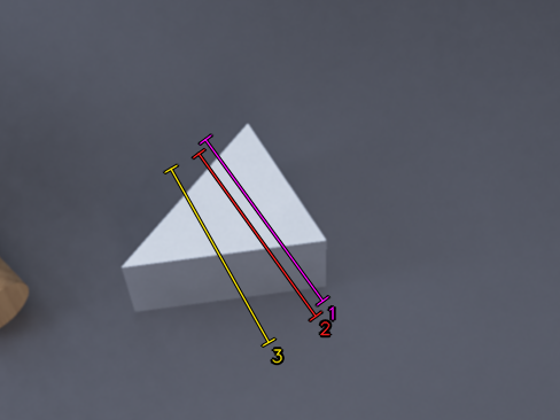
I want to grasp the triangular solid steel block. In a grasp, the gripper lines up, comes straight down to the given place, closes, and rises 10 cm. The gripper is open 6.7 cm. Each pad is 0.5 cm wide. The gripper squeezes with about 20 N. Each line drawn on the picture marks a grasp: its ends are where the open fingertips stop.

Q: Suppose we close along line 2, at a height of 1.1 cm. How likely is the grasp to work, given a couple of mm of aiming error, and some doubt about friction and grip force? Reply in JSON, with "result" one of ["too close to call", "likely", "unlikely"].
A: {"result": "likely"}
